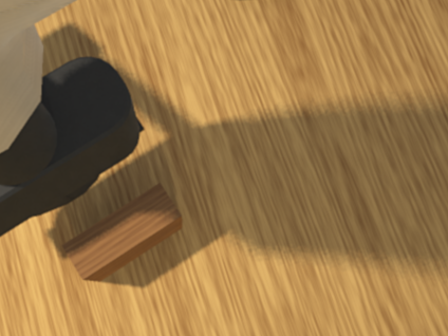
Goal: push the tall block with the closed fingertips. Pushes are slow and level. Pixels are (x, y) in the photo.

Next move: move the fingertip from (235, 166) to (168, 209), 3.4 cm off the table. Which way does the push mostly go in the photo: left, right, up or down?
left

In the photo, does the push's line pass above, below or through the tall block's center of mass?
Through it

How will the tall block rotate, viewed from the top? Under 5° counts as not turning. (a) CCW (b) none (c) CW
b
